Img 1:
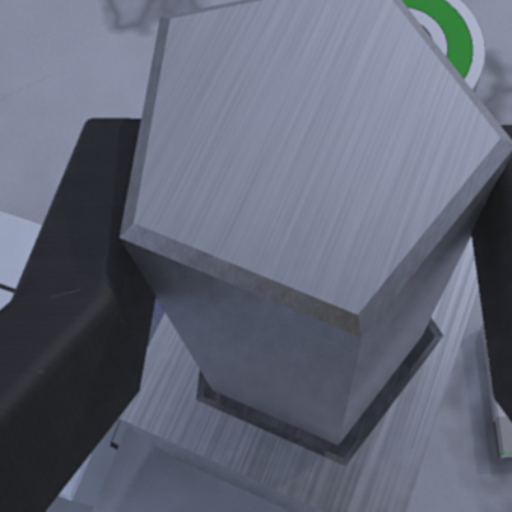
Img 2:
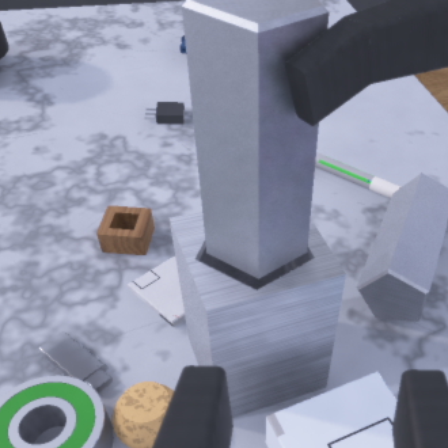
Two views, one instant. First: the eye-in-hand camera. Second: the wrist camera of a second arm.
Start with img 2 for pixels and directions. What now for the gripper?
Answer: It's lined up and straight, so guide it straight in.
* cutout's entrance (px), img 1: x=312, y=326
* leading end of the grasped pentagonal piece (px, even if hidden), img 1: x=310, y=329
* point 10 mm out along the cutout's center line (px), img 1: x=312, y=311
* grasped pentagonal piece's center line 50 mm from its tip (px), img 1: x=309, y=228
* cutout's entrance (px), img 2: x=255, y=245
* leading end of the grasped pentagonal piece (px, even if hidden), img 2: x=256, y=244
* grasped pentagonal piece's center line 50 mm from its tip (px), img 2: x=256, y=104
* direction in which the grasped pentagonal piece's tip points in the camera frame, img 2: [-0.07, 0.63, 0.77]
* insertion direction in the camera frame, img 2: [-0.07, 0.63, 0.77]
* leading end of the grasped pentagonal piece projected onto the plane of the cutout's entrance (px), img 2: x=256, y=244
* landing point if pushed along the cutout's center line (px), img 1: x=310, y=330
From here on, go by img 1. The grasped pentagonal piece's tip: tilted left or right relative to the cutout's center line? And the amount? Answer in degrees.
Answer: 0 degrees
